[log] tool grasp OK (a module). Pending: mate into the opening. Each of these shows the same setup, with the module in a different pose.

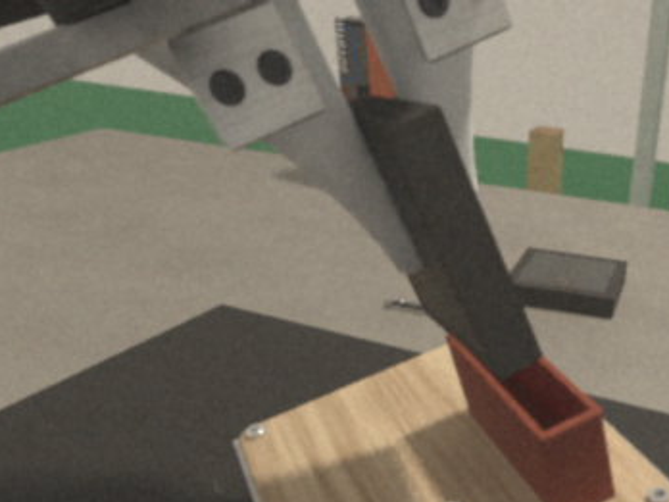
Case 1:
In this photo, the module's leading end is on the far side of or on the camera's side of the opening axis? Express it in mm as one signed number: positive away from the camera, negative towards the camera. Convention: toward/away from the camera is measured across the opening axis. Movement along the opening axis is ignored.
-2.0
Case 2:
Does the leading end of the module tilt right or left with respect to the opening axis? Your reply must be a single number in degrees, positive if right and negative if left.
9
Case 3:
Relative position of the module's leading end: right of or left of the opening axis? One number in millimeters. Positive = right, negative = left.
-6.2
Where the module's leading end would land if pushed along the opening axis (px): (491, 379)

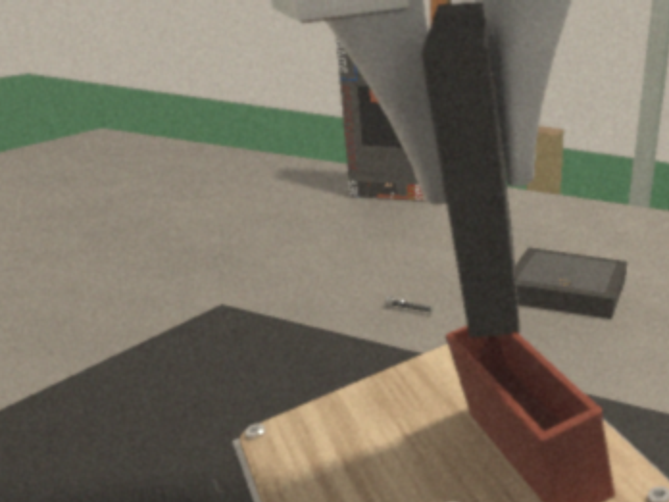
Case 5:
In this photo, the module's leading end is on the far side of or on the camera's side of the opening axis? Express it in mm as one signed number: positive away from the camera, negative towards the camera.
0.1
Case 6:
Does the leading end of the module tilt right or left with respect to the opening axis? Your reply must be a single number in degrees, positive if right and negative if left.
-6
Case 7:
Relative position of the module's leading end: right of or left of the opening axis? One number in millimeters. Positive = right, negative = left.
0.0
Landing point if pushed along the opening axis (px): (515, 368)

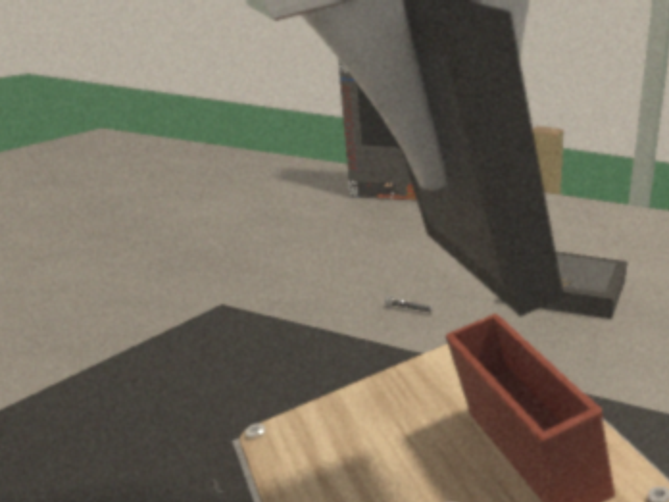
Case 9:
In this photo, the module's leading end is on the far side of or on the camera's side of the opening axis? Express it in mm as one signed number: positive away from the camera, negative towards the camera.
0.0
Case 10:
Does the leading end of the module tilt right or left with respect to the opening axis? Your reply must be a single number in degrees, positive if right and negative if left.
0
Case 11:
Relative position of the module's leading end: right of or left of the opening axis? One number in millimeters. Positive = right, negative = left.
0.0
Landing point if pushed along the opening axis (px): (515, 368)

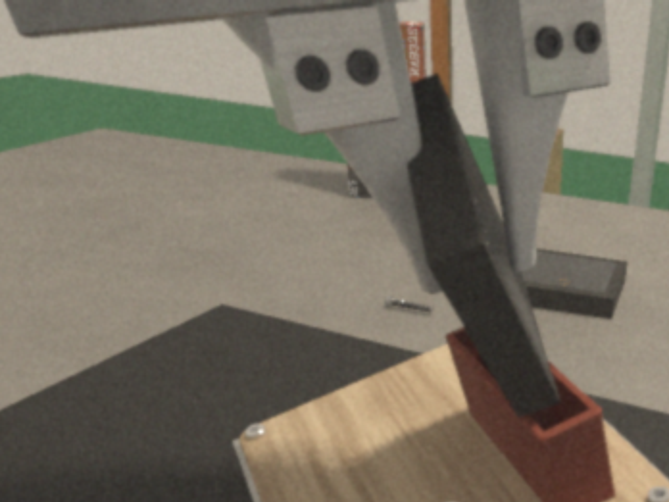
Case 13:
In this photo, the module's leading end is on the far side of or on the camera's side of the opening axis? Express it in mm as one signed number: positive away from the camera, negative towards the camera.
3.8
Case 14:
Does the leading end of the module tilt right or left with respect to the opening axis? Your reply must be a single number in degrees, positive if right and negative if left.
9
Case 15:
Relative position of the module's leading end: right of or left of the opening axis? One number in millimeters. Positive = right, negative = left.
2.5
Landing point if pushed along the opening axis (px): (523, 357)

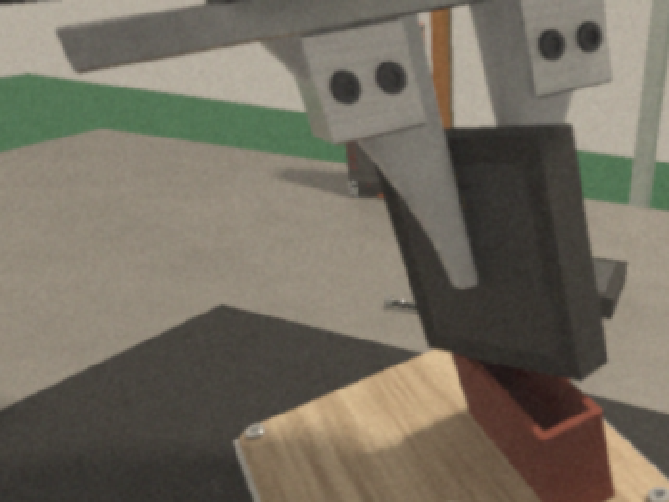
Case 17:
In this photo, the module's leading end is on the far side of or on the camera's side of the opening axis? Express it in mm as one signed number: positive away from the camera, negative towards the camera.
0.0
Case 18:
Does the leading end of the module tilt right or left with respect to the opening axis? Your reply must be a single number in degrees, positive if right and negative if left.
-1
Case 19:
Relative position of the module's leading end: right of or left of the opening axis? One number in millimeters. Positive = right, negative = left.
0.1
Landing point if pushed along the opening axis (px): (516, 368)

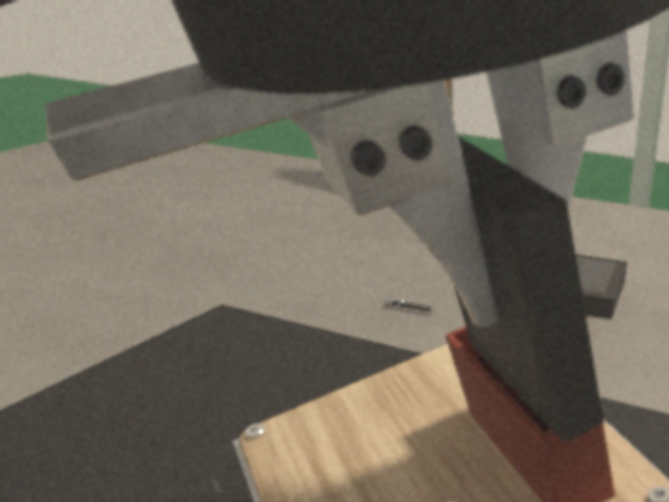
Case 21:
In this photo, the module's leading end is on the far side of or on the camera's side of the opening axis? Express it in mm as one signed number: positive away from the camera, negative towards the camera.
-6.9
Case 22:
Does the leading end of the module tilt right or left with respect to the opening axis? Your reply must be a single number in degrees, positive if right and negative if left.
0
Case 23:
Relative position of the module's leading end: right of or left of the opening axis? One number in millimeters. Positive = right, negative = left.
2.9
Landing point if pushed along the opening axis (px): (531, 381)

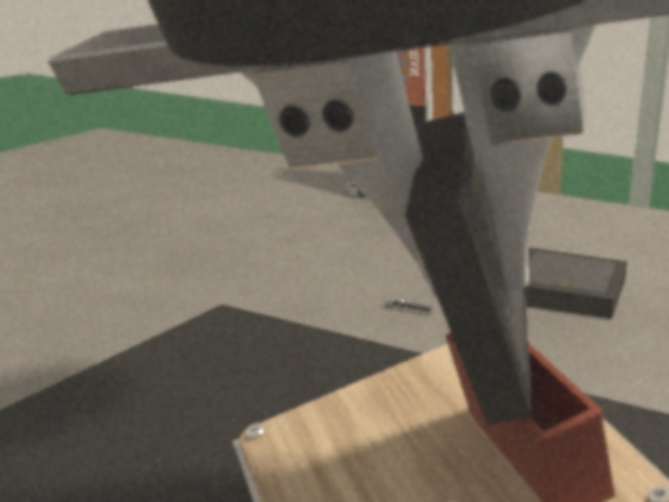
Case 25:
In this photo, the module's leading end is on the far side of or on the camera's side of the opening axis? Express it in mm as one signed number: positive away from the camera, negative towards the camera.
3.2
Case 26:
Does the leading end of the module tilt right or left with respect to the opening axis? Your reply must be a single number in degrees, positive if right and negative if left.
4
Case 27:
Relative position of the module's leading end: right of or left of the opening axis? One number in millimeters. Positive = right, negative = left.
-1.0
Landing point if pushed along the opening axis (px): (510, 362)

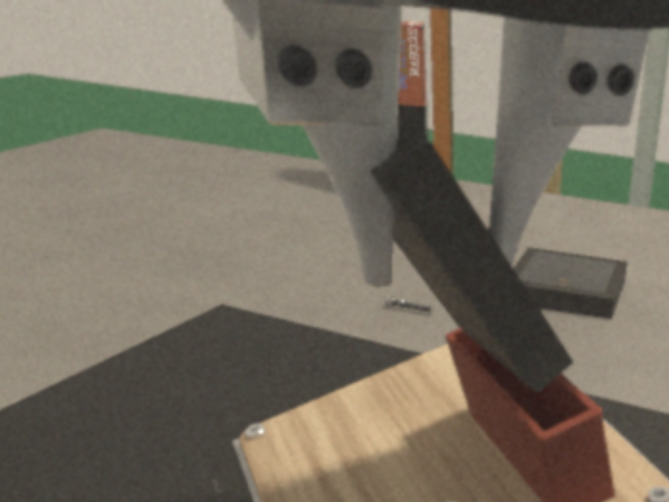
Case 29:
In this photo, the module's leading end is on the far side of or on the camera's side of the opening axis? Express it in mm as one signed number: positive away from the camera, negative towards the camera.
-3.8
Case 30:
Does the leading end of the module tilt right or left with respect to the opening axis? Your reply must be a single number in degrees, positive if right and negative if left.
19
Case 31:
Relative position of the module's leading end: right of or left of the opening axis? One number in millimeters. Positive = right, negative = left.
0.2
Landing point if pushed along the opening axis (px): (518, 376)
